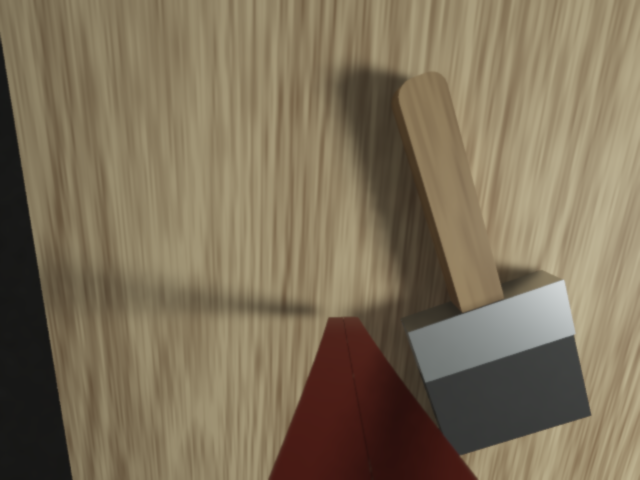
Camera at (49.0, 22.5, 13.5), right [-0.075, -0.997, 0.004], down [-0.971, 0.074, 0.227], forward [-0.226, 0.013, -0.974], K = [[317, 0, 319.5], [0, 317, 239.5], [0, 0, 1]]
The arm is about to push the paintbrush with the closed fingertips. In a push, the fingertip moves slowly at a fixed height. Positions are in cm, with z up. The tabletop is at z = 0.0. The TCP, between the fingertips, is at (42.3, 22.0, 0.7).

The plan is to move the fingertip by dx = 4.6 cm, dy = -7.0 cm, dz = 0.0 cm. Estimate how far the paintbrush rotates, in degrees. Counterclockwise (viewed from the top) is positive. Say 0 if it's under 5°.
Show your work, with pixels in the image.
The push goes from (342, 321) to (508, 205).
In the image, it goes mostly right.
The center of mass is at (481, 317).
The push's line passes above the center of mass.
Pushing right, above the center of mass, turns it clockwise.
Answer: -25
